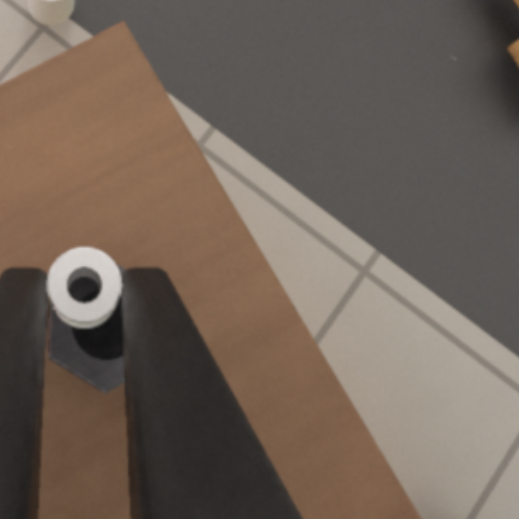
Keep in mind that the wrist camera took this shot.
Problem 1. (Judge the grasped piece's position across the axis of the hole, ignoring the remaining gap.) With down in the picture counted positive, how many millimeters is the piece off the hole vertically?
-4.3 mm
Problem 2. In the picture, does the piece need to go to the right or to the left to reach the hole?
It needs to go to the right.
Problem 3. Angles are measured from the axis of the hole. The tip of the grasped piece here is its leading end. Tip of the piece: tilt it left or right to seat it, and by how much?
Left by 2.1°
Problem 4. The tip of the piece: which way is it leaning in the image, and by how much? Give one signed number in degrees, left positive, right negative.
-2.1°
